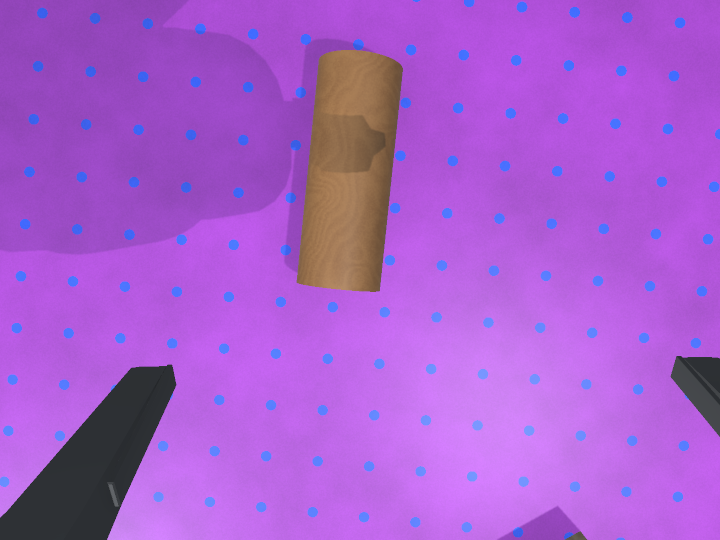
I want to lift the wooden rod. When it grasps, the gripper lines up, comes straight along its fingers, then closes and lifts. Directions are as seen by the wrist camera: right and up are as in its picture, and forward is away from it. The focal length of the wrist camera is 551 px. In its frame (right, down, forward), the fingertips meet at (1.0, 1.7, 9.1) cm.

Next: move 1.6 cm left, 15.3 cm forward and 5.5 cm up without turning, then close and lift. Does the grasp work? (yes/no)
yes

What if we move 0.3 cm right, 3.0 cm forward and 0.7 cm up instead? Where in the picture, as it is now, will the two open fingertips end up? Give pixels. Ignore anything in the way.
(233, 318) and (607, 312)
